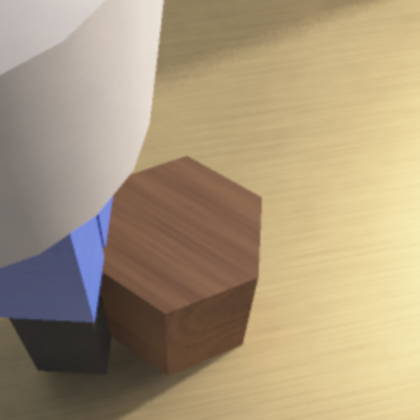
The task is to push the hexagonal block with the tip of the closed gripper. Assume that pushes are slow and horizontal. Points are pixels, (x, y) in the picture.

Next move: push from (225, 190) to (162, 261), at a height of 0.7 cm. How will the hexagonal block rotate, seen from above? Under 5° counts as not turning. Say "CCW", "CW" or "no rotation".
CCW
